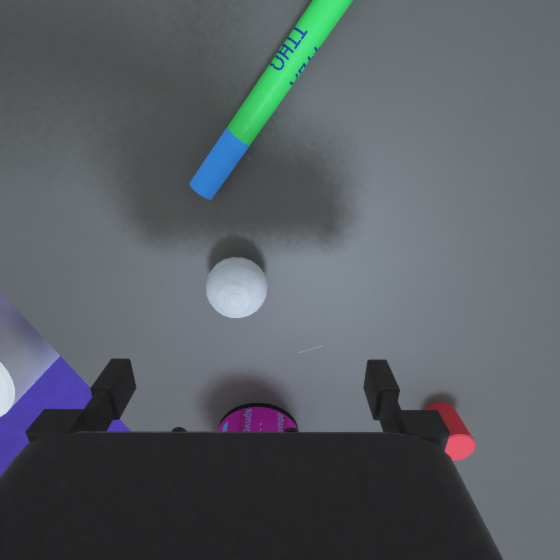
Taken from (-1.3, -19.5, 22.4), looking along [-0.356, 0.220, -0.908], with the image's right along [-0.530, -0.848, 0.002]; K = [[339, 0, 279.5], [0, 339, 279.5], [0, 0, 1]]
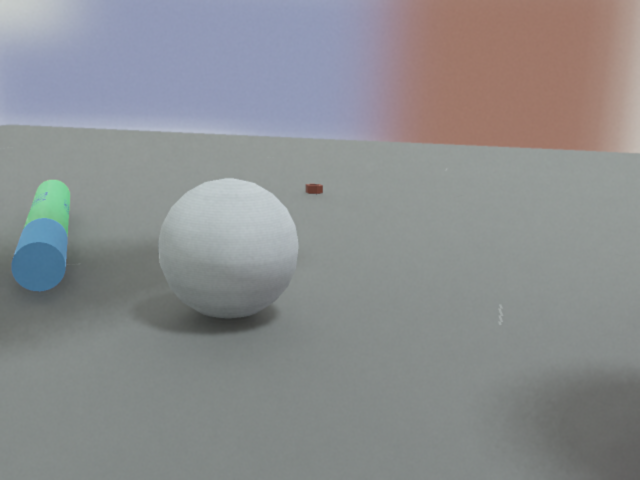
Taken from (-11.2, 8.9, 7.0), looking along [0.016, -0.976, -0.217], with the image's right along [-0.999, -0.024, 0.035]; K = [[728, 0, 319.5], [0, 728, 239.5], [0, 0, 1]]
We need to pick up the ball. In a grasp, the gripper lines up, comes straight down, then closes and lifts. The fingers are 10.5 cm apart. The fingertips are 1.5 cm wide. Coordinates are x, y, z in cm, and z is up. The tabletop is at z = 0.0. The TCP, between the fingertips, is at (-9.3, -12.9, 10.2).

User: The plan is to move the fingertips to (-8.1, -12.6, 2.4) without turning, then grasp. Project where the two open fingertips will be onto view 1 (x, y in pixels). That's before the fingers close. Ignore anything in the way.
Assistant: (164, 282) and (325, 283)

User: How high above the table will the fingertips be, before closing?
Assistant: 2.4 cm

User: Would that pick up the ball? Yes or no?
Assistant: Yes
